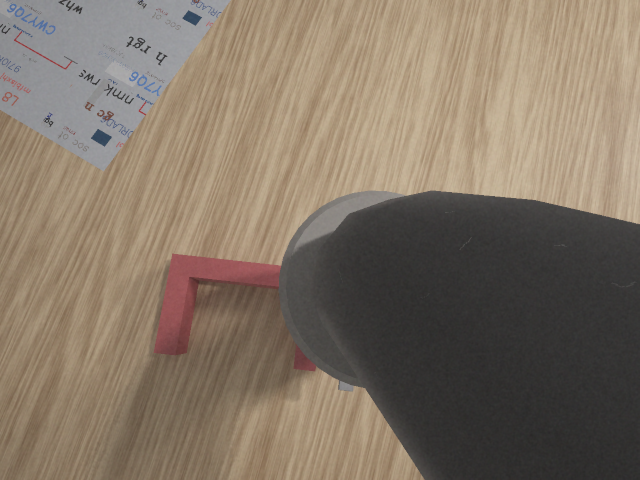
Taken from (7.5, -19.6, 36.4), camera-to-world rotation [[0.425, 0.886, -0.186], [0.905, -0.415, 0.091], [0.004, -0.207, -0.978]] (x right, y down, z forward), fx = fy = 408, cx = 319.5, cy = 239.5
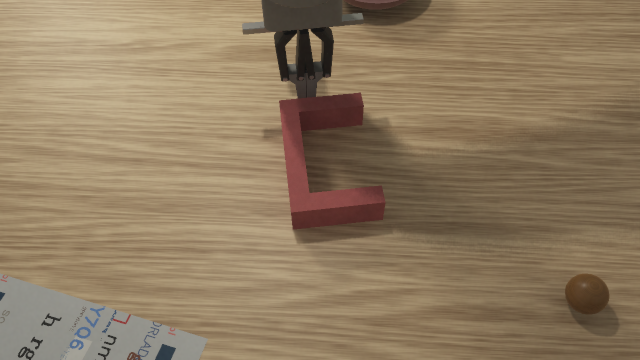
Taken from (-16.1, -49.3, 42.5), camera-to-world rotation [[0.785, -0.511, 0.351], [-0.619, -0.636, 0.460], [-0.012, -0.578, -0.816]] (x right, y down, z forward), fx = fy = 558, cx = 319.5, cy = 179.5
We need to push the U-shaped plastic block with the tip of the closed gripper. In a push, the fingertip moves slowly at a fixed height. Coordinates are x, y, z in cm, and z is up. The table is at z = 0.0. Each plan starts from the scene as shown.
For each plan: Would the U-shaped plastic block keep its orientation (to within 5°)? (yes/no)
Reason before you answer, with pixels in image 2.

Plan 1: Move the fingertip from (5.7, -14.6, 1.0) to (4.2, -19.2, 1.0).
Center of mass: (316, 158)
Path: (281, 89) to (297, 123)
Looking along the push, its line passes 0.1 cm right of the center of mass.
That leaves almost no lever to turn it.
Answer: yes

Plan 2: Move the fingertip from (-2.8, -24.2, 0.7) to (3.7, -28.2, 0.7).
Center of mass: (316, 158)
Path: (268, 195) to (352, 186)
Looking along the push, its line passes 3.0 cm right of the center of mass.
Pushing on the right turns it counterclockwise.
Answer: no

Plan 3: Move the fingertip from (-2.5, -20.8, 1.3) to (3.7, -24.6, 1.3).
Center of mass: (316, 158)
Path: (249, 166) to (327, 158)
The line of the push goes through the center of mass.
That leaves almost no lever to turn it.
Answer: yes
